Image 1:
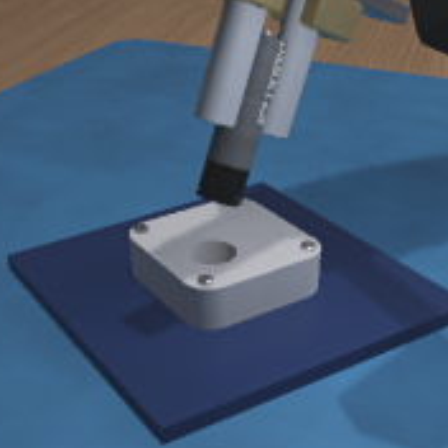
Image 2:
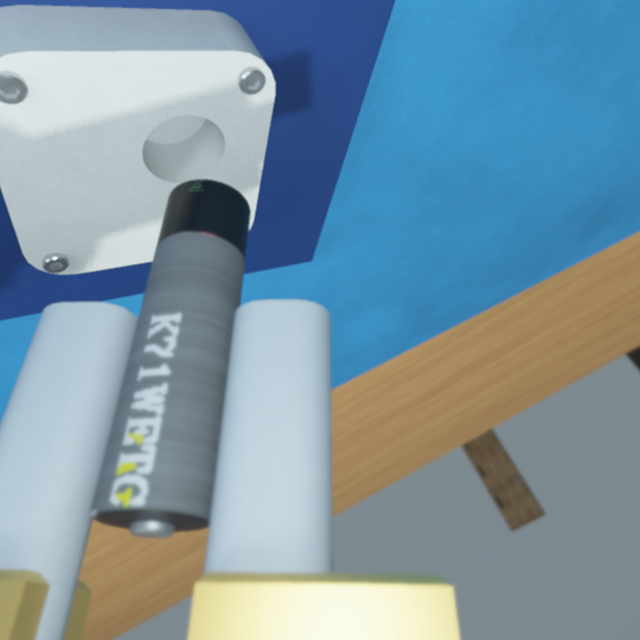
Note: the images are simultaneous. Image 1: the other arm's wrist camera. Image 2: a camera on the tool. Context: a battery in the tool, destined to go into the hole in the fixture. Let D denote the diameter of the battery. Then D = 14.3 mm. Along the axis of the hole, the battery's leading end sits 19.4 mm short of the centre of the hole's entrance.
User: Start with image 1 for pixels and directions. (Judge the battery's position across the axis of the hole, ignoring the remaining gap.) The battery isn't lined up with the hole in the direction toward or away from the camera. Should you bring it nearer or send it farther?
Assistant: Farther
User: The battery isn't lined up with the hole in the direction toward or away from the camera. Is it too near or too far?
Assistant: Too near
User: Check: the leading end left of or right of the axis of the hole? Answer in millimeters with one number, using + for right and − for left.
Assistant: 2
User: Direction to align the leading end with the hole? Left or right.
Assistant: left
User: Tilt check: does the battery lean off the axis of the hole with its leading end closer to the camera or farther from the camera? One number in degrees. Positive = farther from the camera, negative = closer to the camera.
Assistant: -17
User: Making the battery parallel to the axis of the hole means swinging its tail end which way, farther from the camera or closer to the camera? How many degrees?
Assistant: 17° closer
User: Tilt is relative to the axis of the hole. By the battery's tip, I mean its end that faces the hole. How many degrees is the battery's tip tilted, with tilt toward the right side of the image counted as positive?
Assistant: -17°
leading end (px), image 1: x=217, y=200
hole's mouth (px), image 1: x=212, y=252
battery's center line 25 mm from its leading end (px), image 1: x=240, y=120
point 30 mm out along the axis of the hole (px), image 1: x=210, y=165
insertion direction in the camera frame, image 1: [0.04, 0.82, 0.58]
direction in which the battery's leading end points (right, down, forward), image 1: [-0.26, 0.91, 0.31]
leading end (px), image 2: x=209, y=207
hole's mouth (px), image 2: x=185, y=150
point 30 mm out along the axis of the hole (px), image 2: x=230, y=262
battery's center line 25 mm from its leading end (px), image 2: x=187, y=333
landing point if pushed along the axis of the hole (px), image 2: x=182, y=139
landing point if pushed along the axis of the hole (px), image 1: x=218, y=255
